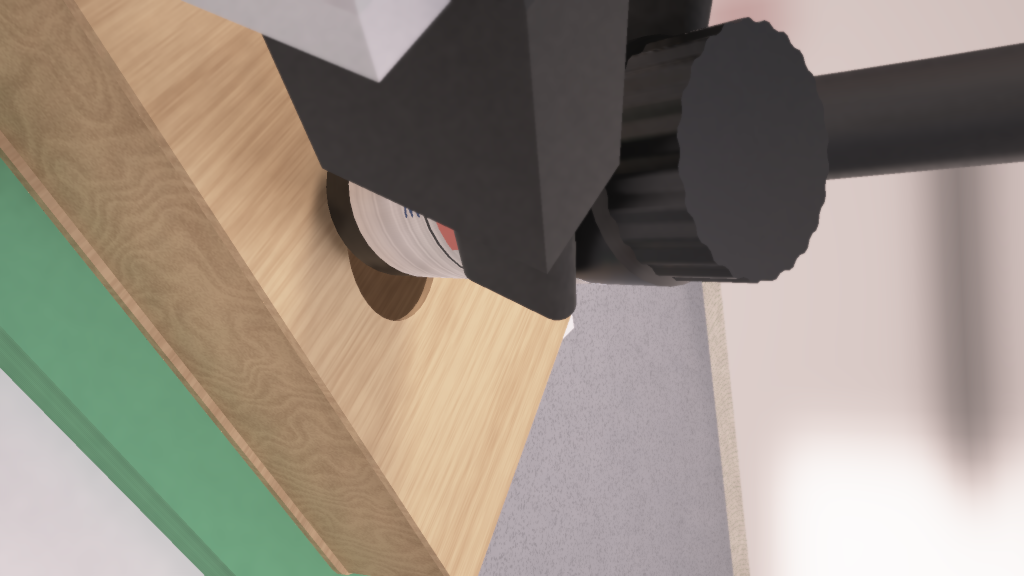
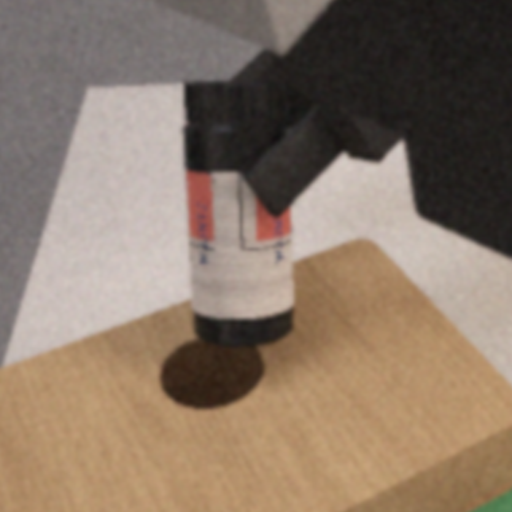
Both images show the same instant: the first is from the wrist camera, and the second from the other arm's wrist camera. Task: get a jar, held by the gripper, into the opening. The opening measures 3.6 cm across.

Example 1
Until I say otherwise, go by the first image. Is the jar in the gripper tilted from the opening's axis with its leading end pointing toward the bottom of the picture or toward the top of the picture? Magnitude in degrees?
1° up
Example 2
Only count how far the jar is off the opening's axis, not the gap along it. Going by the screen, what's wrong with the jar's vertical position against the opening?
It's high
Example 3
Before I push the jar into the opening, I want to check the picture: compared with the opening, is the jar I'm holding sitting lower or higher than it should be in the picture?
higher
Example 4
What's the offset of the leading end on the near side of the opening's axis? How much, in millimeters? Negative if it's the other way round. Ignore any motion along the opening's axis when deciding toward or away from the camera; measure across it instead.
10
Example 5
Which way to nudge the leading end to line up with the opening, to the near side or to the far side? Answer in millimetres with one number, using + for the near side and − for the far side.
-10
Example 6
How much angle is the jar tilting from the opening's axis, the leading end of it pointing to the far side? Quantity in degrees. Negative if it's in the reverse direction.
26
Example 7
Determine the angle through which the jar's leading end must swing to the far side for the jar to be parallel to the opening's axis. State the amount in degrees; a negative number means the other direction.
-26
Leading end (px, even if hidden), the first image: (398, 192)
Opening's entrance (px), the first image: (395, 240)
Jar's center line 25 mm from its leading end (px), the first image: (470, 184)
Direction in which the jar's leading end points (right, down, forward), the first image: [-0.64, -0.03, 0.77]
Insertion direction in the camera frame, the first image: [-0.90, 0.04, 0.42]
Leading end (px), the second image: (244, 333)
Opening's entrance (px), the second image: (212, 370)
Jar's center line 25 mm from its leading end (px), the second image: (241, 264)
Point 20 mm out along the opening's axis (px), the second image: (204, 328)
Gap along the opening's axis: 8 mm
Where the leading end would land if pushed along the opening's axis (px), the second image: (247, 350)
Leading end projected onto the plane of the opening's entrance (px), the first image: (364, 195)
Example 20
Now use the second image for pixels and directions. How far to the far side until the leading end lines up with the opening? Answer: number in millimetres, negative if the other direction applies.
-6
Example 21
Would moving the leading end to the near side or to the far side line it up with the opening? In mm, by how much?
6 mm to the near side
